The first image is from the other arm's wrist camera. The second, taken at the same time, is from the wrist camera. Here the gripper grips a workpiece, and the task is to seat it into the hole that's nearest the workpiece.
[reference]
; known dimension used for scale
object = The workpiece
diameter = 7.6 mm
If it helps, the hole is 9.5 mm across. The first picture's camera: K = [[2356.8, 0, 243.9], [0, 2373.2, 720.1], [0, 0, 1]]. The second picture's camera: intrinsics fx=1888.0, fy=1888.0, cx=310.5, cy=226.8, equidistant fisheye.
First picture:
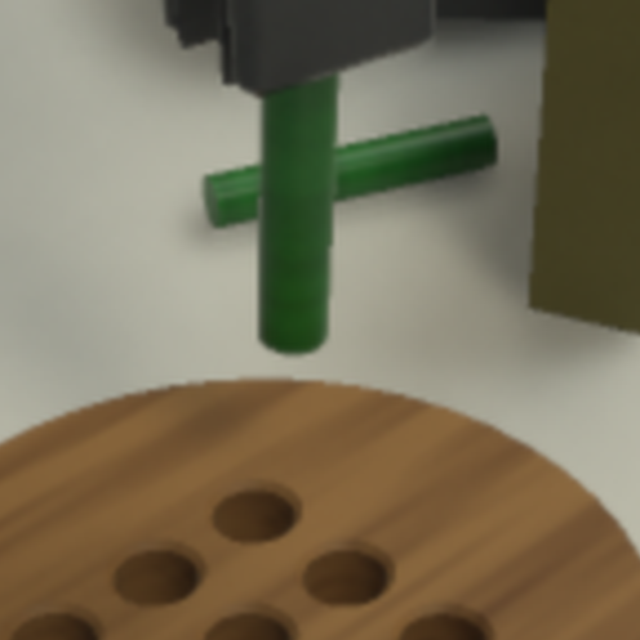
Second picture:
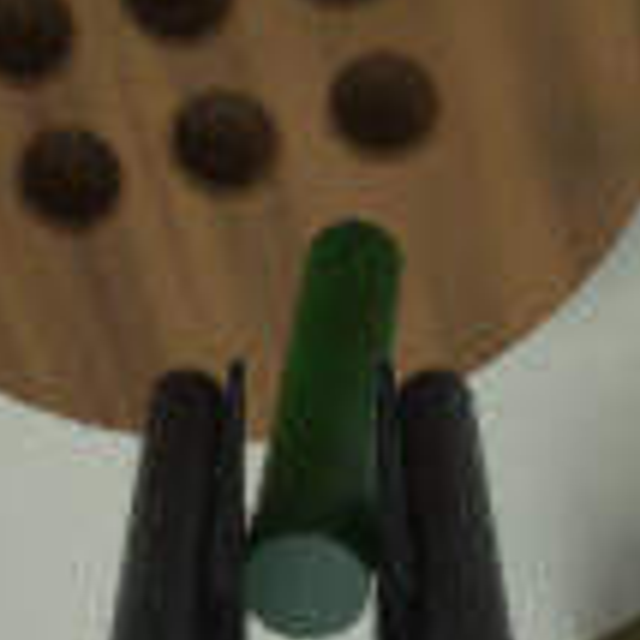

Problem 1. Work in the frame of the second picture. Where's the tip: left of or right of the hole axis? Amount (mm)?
2.1 mm left

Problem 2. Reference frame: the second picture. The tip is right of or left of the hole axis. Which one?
Left

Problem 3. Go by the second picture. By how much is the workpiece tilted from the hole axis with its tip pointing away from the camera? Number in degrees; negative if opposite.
-1

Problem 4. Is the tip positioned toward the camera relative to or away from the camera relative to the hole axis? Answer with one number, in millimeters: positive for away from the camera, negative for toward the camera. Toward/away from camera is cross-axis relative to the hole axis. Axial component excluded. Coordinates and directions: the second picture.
4.3

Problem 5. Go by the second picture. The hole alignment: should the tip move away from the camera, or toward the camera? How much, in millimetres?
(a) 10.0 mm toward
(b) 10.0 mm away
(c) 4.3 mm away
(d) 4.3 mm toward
d

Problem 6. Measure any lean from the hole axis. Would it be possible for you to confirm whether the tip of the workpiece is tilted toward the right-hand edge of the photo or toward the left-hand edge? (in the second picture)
It is tilted toward the right-hand edge.

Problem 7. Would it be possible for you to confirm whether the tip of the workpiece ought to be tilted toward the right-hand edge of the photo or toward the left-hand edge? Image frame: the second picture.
It ought to be tilted toward the left-hand edge.
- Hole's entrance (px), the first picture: (253, 511)
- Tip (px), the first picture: (292, 333)
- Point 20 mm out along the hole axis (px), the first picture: (248, 365)
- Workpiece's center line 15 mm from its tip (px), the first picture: (296, 212)
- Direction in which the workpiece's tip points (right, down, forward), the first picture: [-0.01, 0.69, 0.72]
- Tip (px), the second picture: (354, 264)
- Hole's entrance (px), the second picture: (385, 105)
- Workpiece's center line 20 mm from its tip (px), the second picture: (334, 393)
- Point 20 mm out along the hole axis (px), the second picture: (383, 194)
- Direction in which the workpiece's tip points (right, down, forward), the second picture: [0.09, -0.42, 0.90]
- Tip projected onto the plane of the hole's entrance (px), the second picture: (360, 150)
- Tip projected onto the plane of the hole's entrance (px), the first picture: (295, 509)

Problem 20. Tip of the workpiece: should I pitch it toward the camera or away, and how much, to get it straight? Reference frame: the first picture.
Toward, 2°

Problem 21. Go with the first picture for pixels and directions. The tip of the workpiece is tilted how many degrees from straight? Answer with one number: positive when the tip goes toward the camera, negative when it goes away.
-2°
